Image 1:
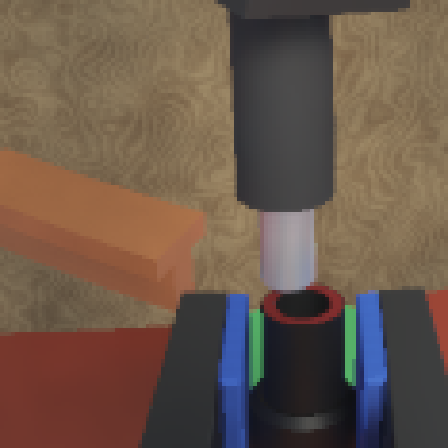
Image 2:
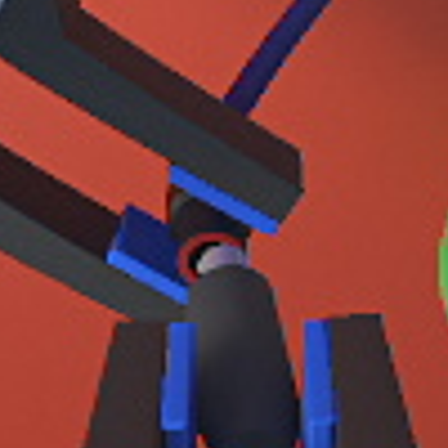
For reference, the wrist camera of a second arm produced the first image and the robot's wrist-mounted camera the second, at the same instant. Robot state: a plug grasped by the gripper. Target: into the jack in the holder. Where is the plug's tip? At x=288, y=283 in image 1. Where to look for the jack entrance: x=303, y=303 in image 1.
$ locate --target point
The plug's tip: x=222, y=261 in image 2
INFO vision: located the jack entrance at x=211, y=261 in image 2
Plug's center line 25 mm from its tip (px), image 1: x=281, y=63
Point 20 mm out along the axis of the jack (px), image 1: x=302, y=135
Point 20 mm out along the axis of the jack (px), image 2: x=214, y=336
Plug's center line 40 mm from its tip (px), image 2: x=252, y=437
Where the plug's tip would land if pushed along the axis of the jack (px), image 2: x=222, y=254
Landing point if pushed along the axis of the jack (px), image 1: x=288, y=301

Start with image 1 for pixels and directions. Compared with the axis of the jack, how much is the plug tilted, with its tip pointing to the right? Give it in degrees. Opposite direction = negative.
1

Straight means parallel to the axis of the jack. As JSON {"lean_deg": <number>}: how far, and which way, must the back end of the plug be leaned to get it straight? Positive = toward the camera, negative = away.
{"lean_deg": 2}
